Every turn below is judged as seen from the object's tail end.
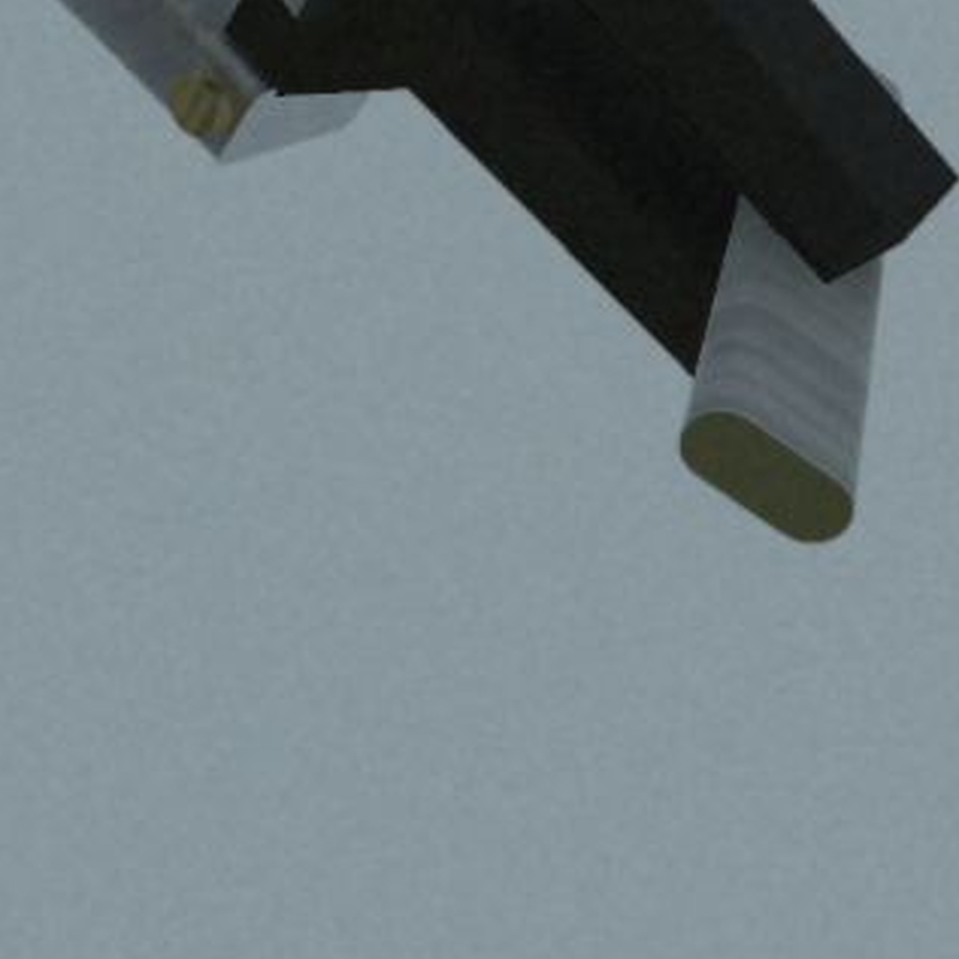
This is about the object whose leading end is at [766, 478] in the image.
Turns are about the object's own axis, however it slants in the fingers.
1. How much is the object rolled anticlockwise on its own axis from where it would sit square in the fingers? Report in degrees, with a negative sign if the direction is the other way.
4

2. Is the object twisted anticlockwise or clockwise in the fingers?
anticlockwise
